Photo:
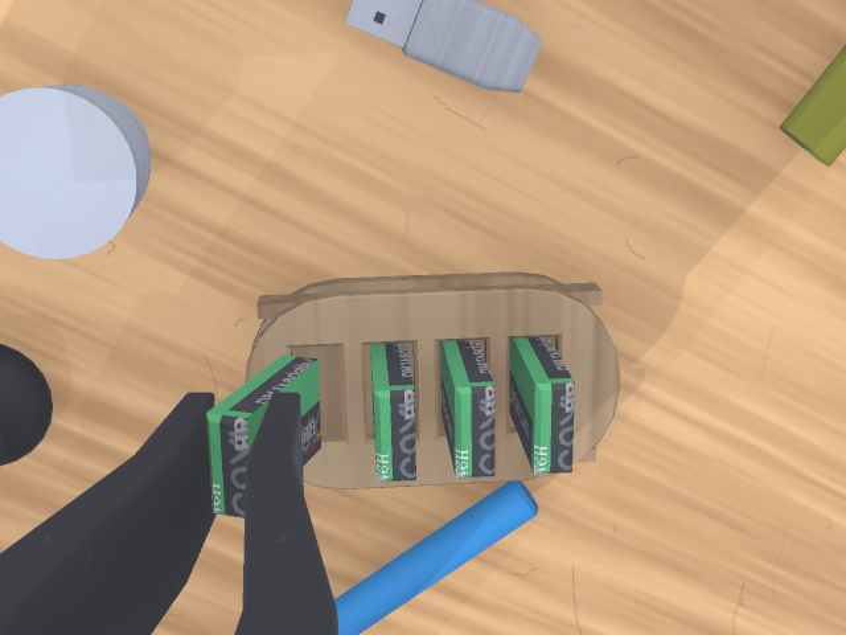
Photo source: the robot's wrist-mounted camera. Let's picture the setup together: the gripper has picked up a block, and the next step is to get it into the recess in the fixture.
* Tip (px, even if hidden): (304, 399)
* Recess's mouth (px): (318, 396)
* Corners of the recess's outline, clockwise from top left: (290, 348), (340, 346), (345, 442), (296, 444)
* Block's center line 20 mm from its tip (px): (257, 441)
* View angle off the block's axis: 32°
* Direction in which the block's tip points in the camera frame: [0.29, -0.28, 0.91]
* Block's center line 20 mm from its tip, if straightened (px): (299, 444)
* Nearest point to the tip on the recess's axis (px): (316, 413)
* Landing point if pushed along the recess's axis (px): (306, 383)

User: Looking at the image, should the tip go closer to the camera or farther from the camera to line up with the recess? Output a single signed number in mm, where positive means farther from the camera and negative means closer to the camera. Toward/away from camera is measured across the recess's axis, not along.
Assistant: 3

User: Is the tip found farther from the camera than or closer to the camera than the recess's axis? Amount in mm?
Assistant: 3 mm closer

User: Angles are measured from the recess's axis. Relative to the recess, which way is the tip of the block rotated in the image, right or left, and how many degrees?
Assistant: Right, 21 degrees

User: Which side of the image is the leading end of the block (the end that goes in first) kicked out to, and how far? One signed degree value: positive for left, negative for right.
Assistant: -21°
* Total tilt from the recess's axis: 21°
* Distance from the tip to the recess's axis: 4 mm
